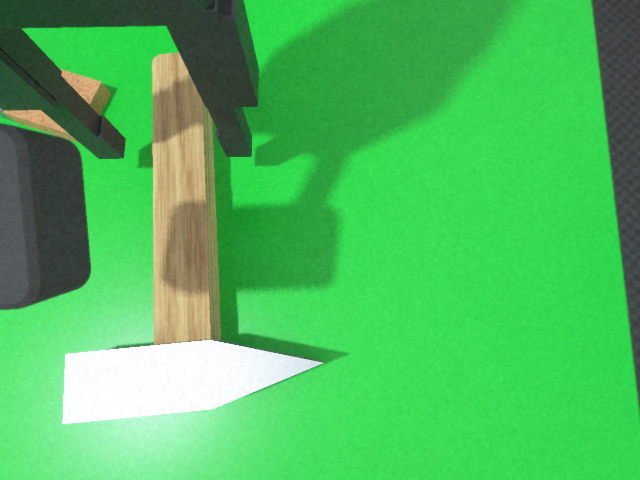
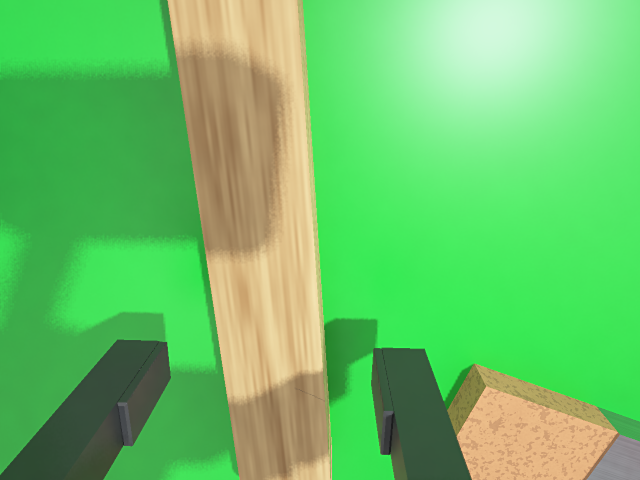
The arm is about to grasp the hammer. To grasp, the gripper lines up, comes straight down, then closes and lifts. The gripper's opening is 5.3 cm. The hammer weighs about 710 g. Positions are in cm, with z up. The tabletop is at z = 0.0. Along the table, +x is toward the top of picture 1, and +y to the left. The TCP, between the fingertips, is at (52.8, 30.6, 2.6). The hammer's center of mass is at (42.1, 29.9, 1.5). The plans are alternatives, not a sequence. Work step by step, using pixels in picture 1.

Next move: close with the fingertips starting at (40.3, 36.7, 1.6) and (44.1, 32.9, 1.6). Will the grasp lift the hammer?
Open fingertips: (35, 397) and (122, 318)
Their height above the table: 1.6 cm
Way in: clear.
The fingers overlap it by 1.4 cm from their tips.
They meet a corner or a slope.
That's too steep for friction to hold.
Answer: No.

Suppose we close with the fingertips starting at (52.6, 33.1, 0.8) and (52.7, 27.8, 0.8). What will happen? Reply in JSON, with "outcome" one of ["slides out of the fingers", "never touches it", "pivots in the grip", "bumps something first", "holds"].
Open fingertips: (140, 164) and (235, 163)
Their height above the table: 0.8 cm
Way in: clear.
The fingers overlap it by 1.4 cm from their tips.
Width at the pads: 2.7 cm
Once gripped, the pads press on it head-on.
Weight: about 710 g
Center of mass: (179, 359), 10.5 cm horizontally from the middle of where it's gripped
That's more twist than the pads can resist.
Answer: {"outcome": "pivots in the grip"}
